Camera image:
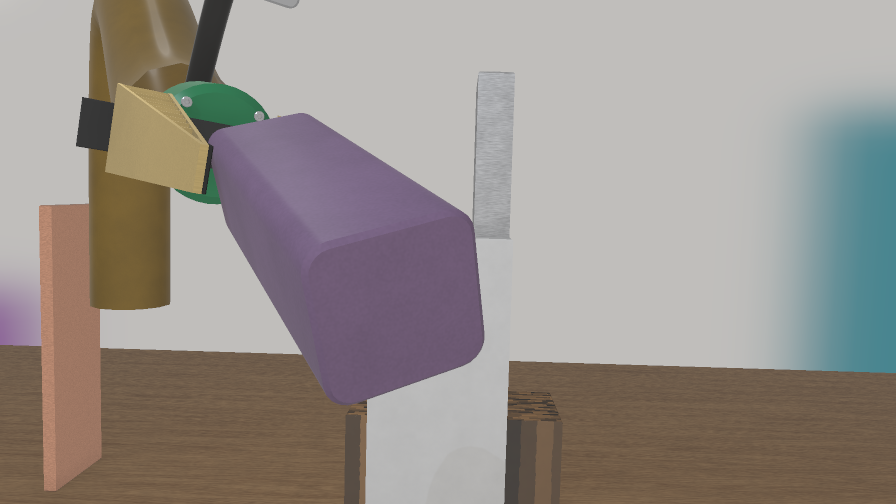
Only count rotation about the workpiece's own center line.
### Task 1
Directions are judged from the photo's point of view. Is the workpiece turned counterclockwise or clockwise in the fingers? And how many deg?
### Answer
Counterclockwise, 23 deg
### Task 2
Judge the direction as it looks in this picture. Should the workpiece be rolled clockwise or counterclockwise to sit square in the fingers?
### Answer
Clockwise
